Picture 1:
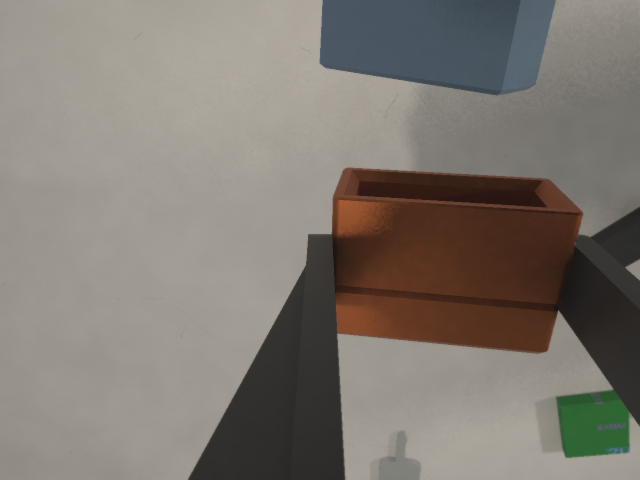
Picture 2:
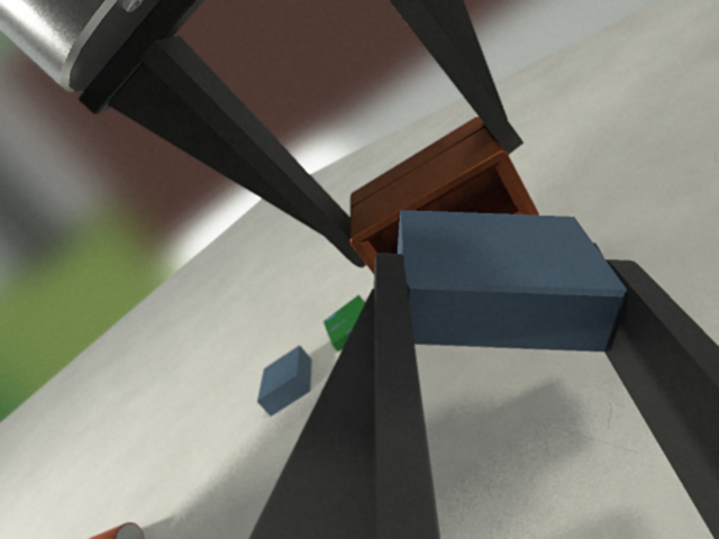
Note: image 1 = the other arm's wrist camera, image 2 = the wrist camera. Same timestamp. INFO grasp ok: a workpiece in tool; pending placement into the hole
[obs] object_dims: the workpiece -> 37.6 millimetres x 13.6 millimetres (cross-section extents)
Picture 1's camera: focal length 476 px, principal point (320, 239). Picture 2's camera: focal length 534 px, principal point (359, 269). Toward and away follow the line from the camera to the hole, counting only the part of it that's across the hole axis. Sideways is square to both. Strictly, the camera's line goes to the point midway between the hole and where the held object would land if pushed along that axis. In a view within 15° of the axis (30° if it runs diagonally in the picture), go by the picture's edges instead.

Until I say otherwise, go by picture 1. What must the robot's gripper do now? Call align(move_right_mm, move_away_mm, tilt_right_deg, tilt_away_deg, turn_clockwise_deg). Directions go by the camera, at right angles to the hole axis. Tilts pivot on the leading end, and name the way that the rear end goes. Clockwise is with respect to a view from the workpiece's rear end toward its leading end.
align(8.2, 5.5, -2, 1, -34)
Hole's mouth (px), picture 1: (449, 187)
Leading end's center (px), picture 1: (418, 78)
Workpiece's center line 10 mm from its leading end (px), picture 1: (426, 18)
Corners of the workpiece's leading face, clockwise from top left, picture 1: (325, 68), (362, 65), (527, 89), (497, 95)
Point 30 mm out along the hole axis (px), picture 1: (469, 31)
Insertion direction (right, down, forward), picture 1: [-0.02, 0.91, 0.41]
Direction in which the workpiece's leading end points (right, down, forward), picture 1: [-0.05, 0.90, 0.44]
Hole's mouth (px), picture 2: (443, 229)
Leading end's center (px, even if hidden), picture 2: (482, 239)
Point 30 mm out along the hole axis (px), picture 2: (463, 291)
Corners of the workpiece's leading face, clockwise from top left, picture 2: (403, 212), (568, 218), (556, 265), (400, 259)
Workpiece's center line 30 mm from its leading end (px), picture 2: (509, 318)
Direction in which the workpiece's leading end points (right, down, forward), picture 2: [0.04, -0.52, 0.86]
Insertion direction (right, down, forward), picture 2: [-0.01, -0.52, 0.86]
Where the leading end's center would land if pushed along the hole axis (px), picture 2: (464, 199)
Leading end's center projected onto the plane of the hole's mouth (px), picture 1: (407, 191)
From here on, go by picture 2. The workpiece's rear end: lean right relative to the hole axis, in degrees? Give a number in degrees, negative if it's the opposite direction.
-2
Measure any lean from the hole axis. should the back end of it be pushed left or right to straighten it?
right
